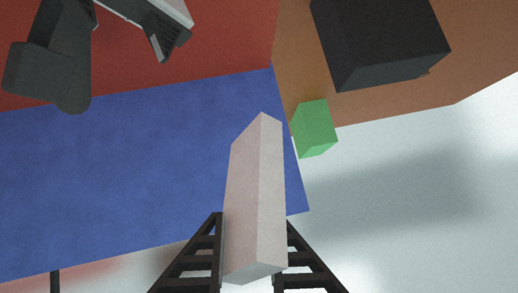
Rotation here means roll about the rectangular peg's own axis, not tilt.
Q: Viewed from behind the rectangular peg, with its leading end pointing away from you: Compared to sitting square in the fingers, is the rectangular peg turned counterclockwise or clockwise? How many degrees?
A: 32° clockwise

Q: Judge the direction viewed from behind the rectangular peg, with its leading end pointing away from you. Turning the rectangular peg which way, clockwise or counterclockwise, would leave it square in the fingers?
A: counterclockwise

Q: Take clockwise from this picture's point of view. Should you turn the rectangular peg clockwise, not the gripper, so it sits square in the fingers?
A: no

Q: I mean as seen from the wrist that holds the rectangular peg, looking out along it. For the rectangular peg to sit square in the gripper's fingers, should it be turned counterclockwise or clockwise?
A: counterclockwise
